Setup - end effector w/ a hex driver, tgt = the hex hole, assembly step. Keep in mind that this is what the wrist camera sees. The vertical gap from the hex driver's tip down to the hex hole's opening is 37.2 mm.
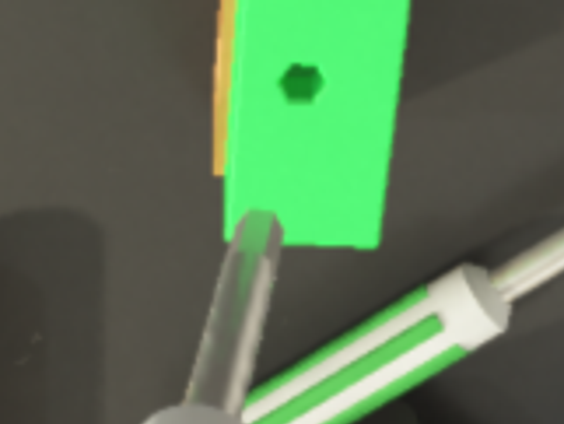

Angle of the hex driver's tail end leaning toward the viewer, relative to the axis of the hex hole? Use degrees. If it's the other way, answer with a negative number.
2

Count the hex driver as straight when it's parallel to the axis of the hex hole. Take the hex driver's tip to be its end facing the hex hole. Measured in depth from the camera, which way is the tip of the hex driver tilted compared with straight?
Away from the camera

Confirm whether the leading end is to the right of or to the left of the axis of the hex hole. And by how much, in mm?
Left, 6.5 mm

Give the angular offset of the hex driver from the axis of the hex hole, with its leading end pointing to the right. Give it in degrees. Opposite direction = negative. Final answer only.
9

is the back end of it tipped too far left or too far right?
left

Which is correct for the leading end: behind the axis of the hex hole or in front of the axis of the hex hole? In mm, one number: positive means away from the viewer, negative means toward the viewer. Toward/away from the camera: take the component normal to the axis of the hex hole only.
-1.9

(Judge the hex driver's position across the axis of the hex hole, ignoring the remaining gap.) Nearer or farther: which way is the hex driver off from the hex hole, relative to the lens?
Nearer

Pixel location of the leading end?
(260, 226)

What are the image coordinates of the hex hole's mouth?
(303, 84)

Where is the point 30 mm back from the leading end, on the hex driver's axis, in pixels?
(221, 378)

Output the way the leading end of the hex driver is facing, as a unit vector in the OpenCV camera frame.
[0.21, -0.52, 0.83]

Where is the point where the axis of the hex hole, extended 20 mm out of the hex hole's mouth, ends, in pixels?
(310, 160)

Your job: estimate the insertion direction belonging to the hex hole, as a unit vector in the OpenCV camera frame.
[0.05, -0.54, 0.84]

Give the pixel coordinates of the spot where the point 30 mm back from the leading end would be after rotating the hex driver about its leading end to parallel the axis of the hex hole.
(267, 385)

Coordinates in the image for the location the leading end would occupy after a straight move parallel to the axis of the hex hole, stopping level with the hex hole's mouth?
(254, 75)
